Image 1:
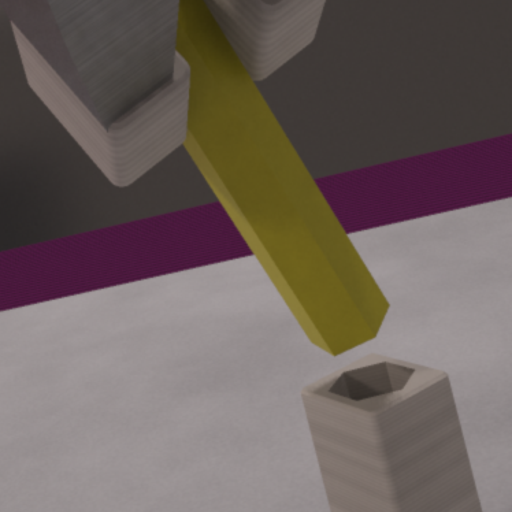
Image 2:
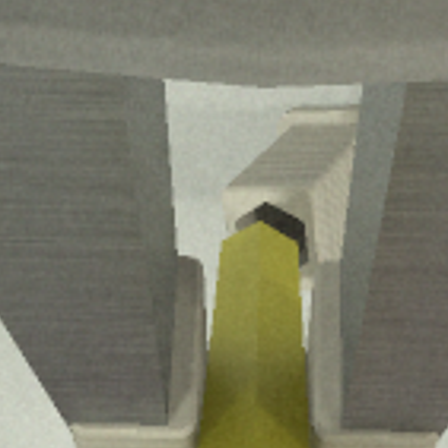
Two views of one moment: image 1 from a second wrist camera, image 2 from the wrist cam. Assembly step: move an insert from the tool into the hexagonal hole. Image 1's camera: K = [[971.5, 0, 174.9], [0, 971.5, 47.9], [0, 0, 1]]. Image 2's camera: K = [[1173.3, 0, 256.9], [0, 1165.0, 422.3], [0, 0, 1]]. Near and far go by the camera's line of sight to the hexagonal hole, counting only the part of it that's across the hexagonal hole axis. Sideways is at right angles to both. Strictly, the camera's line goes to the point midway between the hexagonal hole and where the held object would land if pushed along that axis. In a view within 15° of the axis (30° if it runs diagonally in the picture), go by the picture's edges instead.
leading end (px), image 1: (350, 323)
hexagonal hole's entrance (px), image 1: (371, 380)
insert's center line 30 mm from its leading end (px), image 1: (231, 134)
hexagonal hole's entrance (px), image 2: (271, 241)
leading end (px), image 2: (259, 262)
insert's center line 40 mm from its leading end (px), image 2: (255, 401)
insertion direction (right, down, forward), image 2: [0.37, -0.52, 0.77]
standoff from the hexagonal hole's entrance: 8.1 mm
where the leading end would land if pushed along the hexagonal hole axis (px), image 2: (281, 237)
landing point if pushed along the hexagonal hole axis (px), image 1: (365, 385)

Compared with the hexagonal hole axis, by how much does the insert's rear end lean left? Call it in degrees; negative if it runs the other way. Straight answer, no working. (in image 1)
16

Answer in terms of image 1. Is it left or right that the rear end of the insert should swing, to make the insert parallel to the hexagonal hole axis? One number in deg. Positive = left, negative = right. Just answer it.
-16

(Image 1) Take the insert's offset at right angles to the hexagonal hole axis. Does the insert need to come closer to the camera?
No.

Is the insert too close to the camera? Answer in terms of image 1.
Yes.

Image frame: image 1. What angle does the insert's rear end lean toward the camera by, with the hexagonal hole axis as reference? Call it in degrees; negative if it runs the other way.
15

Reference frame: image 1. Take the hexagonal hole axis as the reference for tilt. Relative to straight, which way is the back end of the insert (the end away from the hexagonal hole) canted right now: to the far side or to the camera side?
Camera side

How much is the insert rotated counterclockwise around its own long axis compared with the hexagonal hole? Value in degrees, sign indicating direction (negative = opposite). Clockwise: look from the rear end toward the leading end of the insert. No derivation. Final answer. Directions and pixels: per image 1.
-9

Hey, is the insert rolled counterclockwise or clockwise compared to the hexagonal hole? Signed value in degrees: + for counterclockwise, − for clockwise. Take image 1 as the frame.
-9

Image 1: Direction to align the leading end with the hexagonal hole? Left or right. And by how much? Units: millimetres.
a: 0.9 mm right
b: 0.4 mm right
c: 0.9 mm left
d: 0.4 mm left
a

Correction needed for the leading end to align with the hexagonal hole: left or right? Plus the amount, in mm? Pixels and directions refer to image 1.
right, 0.9 mm
